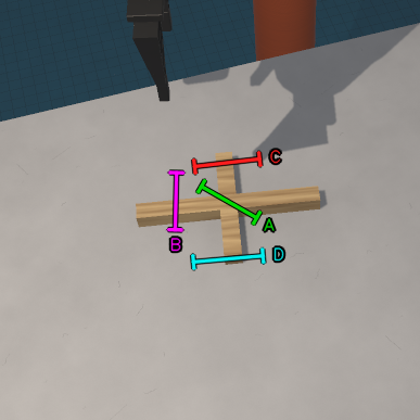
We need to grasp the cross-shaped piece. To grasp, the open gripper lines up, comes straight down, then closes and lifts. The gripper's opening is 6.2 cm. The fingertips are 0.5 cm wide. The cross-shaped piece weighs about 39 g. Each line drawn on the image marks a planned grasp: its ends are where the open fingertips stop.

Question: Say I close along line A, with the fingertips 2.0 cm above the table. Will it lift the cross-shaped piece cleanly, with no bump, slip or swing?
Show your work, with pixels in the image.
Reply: Open fingertips: (201, 186) and (256, 217)
Way in: clear.
Between the pads: nothing. They close 0.4 cm short of it.
Answer: No
